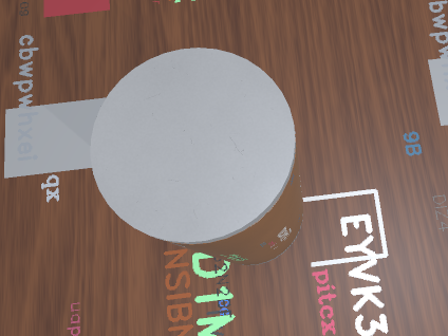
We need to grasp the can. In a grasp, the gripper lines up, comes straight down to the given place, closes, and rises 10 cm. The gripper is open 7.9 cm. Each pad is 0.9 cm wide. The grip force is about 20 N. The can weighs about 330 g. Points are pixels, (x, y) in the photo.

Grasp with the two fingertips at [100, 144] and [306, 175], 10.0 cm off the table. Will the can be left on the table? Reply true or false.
false
